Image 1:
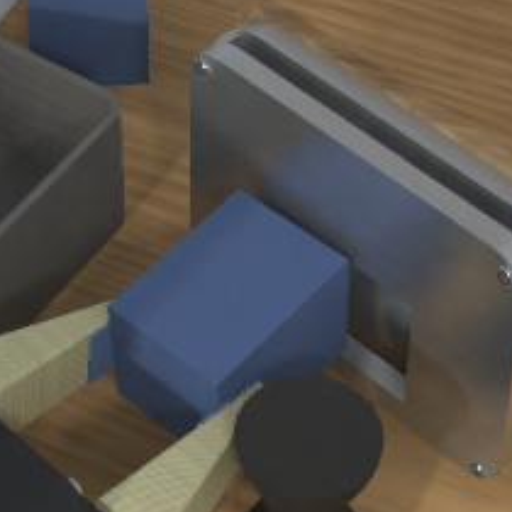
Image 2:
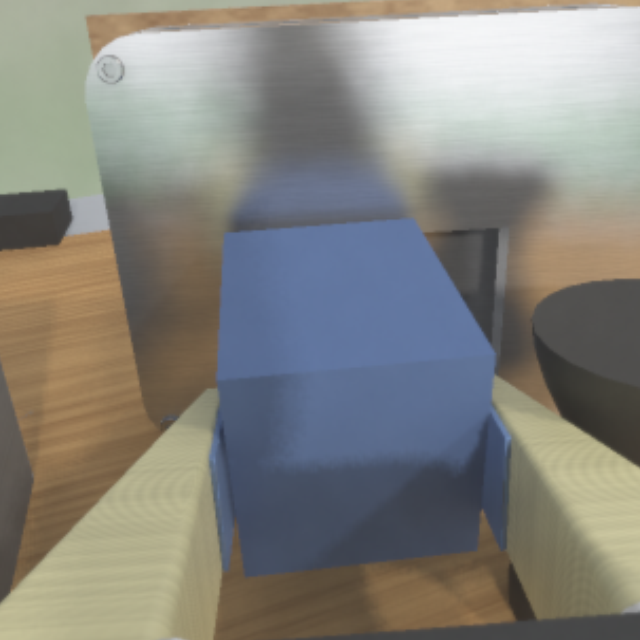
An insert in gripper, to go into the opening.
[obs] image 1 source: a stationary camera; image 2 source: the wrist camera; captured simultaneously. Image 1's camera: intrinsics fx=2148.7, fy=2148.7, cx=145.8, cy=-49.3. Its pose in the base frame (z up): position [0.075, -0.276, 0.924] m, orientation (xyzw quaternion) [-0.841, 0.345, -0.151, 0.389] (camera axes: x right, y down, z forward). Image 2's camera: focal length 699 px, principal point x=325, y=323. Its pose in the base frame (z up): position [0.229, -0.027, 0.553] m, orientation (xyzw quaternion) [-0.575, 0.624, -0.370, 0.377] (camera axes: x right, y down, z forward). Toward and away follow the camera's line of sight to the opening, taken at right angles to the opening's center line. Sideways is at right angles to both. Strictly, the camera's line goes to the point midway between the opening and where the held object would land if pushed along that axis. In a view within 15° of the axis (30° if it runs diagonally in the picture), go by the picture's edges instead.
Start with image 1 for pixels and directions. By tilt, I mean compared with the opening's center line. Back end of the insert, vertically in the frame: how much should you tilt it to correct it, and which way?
4°, up
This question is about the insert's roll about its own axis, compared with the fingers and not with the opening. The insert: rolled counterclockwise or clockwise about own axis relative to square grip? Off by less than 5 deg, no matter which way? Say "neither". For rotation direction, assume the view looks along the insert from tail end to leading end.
neither
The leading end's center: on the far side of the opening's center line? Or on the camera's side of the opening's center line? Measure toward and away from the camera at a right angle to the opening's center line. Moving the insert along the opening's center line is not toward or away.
far side
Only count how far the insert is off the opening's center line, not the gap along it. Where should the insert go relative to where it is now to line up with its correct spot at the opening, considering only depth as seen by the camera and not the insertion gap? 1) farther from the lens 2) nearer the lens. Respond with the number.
2
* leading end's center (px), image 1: x=293, y=268
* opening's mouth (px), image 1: x=352, y=315
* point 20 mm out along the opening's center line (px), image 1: x=299, y=358
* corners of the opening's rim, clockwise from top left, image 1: x=300, y=226, x=413, y=307, x=403, y=402, x=296, y=321
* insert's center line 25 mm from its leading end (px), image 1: x=230, y=327
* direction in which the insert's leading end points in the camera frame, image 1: [0.68, -0.53, 0.51]
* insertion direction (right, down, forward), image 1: [0.72, -0.46, 0.52]
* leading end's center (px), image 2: x=323, y=309
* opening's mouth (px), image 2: x=413, y=318
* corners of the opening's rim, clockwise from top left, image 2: x=319, y=238, x=509, y=227, x=497, y=389, x=327, y=401
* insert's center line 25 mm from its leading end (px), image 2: x=338, y=377
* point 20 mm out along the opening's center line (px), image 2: x=431, y=365
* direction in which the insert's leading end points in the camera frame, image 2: [-0.11, -0.49, 0.87]
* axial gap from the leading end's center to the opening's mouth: 2.2 mm
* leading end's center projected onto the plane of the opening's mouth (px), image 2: x=323, y=304
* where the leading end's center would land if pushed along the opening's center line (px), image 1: x=299, y=263
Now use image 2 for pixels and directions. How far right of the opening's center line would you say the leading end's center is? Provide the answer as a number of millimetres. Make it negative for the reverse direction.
-17.6
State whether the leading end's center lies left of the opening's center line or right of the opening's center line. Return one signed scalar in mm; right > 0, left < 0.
-17.6
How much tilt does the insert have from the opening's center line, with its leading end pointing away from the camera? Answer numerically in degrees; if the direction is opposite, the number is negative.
-4
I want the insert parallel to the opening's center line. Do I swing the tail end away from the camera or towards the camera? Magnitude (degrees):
4 deg towards
